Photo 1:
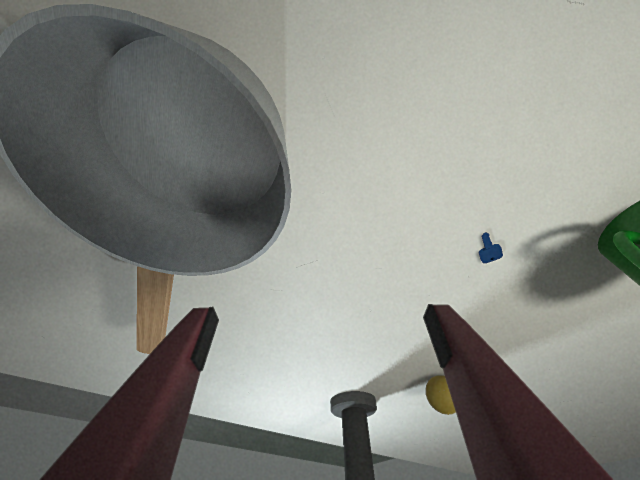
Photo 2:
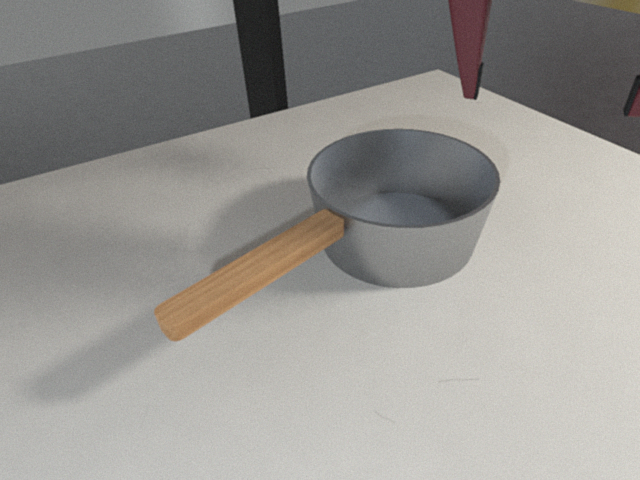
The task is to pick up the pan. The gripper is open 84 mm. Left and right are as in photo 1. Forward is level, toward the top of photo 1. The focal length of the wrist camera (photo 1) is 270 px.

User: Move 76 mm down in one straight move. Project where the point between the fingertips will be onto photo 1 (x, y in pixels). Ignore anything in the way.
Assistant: (319, 208)

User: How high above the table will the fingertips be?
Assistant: 67 mm

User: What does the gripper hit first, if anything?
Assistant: Nothing
